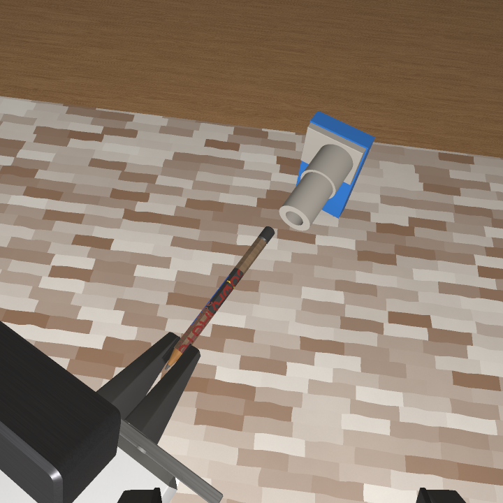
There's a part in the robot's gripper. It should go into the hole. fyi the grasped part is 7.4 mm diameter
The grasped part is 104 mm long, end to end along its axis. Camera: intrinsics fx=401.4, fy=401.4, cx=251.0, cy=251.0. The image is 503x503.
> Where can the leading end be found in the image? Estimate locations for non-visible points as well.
(270, 229)

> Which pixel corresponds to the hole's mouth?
(294, 218)

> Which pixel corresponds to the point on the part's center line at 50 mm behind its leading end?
(224, 290)

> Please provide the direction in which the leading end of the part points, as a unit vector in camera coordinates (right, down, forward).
[0.55, -0.73, 0.39]

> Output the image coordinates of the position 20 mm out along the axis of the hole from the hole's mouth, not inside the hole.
(279, 239)

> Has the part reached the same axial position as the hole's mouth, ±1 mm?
no

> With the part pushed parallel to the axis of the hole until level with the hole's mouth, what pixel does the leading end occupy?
(290, 202)

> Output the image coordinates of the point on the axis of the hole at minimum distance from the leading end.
(275, 245)

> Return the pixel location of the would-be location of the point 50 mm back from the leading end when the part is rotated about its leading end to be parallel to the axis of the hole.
(226, 291)

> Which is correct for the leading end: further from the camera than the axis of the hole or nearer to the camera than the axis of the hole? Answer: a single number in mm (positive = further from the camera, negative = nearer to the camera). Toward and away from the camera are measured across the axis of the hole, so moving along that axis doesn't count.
-14

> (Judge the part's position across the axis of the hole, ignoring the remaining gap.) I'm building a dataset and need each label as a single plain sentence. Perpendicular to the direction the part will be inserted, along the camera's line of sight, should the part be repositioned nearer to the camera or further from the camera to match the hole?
It should be repositioned further from the camera.

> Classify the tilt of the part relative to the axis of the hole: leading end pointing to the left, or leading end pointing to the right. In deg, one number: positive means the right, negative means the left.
1.0

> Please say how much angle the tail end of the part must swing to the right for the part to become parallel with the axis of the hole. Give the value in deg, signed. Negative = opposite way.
1.0

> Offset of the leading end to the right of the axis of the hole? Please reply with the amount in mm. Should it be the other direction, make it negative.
-8

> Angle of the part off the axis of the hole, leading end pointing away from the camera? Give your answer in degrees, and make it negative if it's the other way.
-0.9

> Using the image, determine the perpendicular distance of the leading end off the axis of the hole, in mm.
16 mm
